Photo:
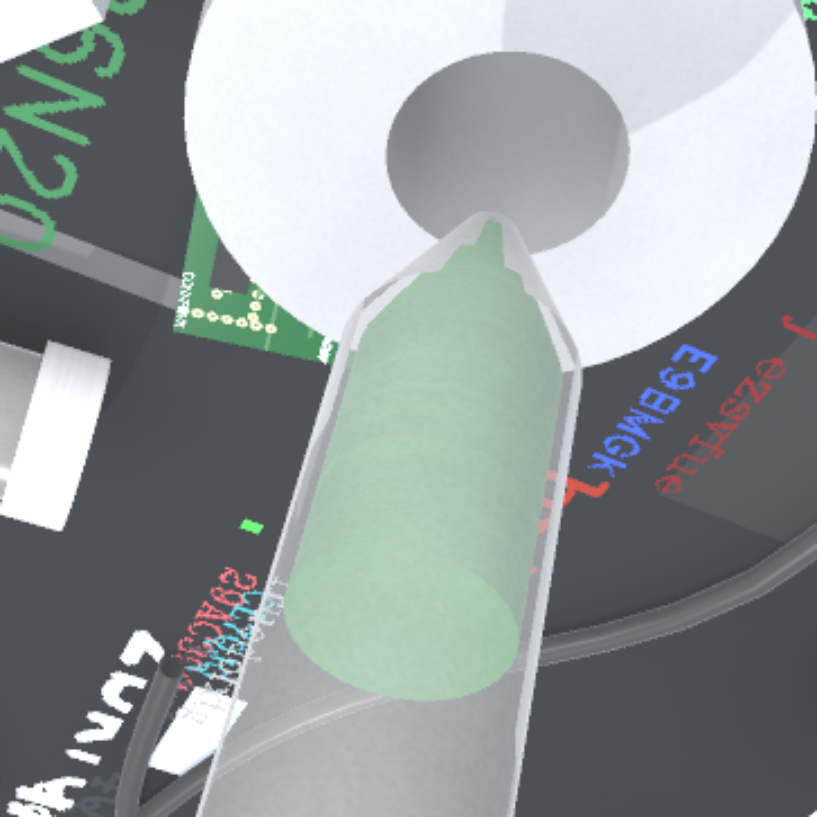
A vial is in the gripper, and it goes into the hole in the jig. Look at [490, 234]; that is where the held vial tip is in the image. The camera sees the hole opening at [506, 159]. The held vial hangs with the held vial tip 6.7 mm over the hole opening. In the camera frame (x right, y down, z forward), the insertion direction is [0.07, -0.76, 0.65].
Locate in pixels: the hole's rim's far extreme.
[504, 256]
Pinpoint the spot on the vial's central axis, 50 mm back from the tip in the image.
[418, 546]
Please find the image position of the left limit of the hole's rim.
[386, 159]
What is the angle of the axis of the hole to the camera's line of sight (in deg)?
35 degrees
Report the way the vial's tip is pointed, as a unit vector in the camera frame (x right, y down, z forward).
[0.20, -0.75, 0.64]
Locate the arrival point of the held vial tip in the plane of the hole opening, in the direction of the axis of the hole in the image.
[491, 199]
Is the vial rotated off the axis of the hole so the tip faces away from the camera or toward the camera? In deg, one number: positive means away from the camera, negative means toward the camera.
0
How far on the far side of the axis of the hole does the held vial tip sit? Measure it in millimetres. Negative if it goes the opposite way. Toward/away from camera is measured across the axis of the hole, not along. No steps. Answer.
6
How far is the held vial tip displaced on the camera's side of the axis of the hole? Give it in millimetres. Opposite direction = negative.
-6
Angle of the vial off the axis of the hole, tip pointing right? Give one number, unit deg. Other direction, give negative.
7
